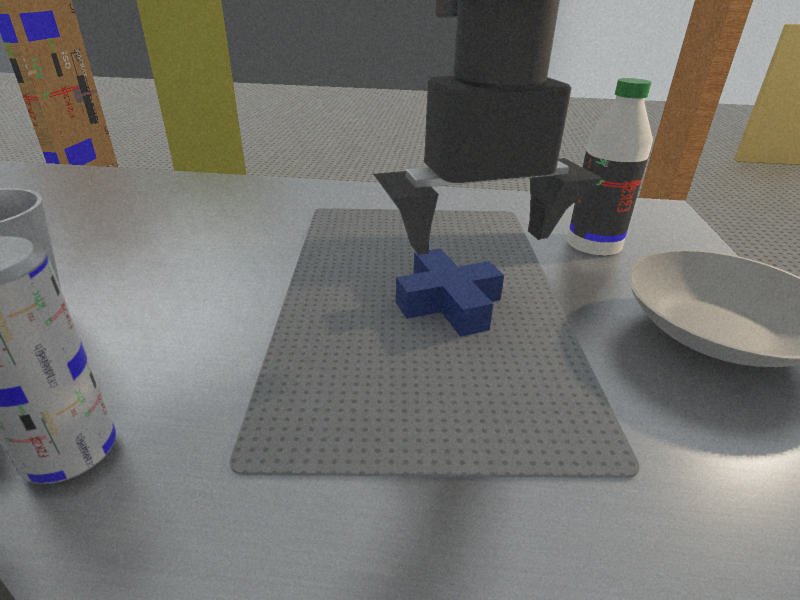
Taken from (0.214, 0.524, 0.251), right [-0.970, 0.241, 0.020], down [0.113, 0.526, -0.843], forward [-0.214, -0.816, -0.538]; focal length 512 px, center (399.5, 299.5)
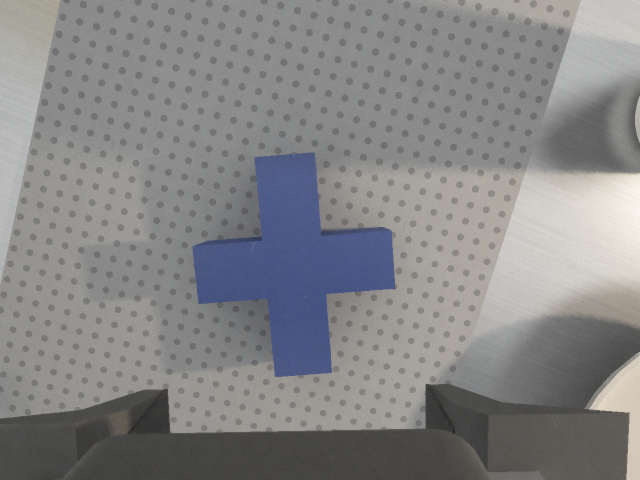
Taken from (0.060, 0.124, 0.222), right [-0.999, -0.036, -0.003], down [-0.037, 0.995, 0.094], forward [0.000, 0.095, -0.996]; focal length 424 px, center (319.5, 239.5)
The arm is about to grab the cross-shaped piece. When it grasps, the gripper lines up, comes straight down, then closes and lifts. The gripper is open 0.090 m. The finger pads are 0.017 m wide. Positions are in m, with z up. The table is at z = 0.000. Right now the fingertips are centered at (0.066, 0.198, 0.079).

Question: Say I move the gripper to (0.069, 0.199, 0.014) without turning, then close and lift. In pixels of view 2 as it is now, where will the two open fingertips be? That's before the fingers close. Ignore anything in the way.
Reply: (209, 348) and (386, 345)

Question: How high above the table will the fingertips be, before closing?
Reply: 0.014 m

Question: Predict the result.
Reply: It's held firmly, and lifts cleanly.

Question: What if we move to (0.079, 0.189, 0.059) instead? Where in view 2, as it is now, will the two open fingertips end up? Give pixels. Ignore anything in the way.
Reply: (154, 363) and (380, 359)

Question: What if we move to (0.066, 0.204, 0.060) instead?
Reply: (186, 401) and (412, 397)

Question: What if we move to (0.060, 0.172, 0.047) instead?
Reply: (210, 314) and (424, 310)

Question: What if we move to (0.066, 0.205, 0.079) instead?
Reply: (169, 430) and (424, 425)

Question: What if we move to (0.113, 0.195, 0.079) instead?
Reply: (35, 399) and (291, 394)

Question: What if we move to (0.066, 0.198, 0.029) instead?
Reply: (206, 358) and (398, 354)

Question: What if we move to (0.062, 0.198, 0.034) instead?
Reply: (213, 362) and (410, 359)
